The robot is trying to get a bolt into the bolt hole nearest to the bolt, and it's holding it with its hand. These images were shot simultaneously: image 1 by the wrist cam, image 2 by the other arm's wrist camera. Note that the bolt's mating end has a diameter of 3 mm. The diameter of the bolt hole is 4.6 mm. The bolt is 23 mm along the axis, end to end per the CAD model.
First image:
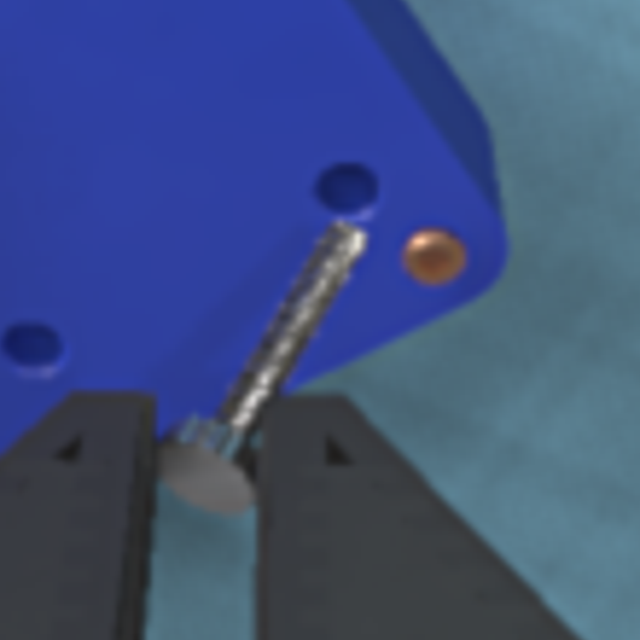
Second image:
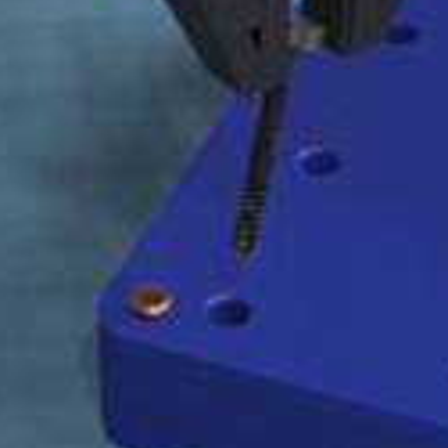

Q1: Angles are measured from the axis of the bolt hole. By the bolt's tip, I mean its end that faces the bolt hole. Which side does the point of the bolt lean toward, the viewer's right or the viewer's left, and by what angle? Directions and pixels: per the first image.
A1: The viewer's right, 24°
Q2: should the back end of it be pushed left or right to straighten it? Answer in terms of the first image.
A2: right
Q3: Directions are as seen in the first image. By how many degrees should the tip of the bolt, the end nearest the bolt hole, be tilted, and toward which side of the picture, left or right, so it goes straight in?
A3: 24° to the left
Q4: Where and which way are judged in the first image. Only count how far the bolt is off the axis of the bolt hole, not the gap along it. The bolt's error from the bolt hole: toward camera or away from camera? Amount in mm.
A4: Toward camera, 2.0 mm.
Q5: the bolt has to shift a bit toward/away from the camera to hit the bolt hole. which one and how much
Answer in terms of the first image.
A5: away, 2.0 mm
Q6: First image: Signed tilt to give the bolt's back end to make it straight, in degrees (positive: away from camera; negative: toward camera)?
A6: -14°
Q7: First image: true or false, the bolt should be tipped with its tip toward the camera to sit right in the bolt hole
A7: false
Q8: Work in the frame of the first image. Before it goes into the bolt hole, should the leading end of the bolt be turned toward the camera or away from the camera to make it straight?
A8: away
